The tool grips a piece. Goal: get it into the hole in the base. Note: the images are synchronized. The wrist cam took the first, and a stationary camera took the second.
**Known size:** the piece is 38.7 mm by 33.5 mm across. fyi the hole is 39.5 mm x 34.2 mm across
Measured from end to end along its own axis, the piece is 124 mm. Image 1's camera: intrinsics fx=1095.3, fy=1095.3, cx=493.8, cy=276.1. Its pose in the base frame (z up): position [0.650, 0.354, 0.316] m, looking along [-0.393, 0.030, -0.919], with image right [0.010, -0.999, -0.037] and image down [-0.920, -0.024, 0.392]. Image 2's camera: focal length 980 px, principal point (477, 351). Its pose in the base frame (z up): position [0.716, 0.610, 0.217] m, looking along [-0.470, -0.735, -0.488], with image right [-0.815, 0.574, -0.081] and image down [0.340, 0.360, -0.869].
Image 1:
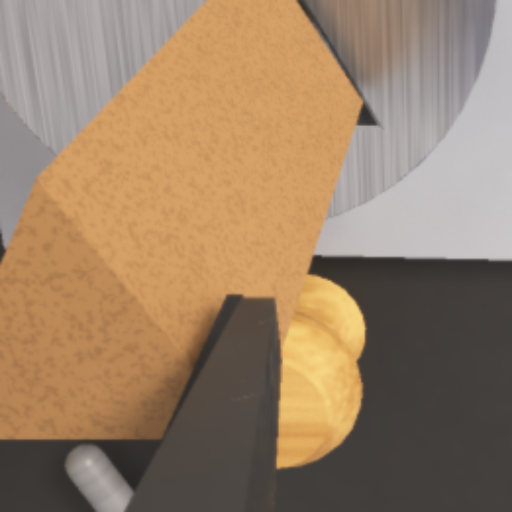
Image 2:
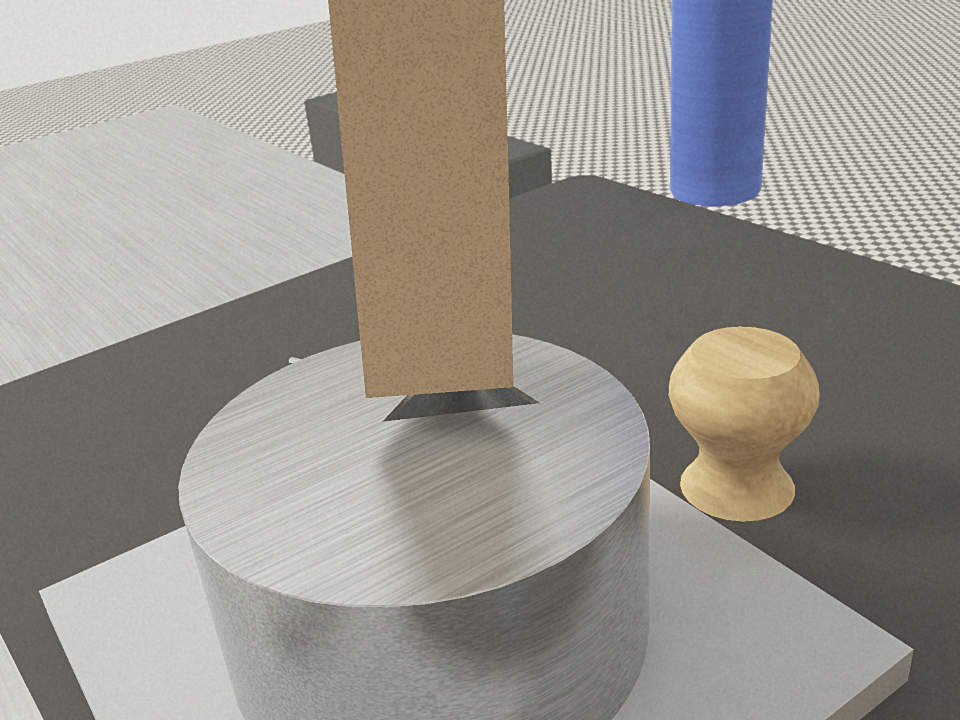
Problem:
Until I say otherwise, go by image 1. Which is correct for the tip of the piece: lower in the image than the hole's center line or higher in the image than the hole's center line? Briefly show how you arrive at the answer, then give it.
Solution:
Tip at (270, 51), hole at (287, 75)
Gap along the axis ≈ 8.4 mm
Pushed straight in, it lands at (278, 44)
Its miss has a component of 31.4 px up in the image
Scale that way ≈ 4.49 px/mm
Offset = 31.4 / 4.49 = 7.0 mm
Answer: higher

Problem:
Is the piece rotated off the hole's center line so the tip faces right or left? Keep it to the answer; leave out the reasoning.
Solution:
left

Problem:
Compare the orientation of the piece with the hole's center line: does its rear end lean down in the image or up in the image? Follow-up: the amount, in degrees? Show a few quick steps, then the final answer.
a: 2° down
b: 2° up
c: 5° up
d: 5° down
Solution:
Tip at (270, 51)
50 mm back along its center line: (218, 133)
If it were straight, that would be at (204, 110)
The difference has a component of 23.0 px down in the image
At about 5.66 px/mm, that's 23.0 / 5.66 = 4.1 mm
Its rear end leans asin(4.1 / 50) = 5° that way, so its tip points up in the image
Answer: d
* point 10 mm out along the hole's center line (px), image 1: (278, 85)
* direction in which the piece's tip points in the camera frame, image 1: [0.00, -0.47, 0.88]
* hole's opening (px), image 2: (458, 388)
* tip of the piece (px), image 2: (437, 373)
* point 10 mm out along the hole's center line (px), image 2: (454, 357)
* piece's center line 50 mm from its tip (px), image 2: (426, 194)
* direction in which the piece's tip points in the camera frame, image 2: [0.04, 0.91, 0.42]
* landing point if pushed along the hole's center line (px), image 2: (440, 400)
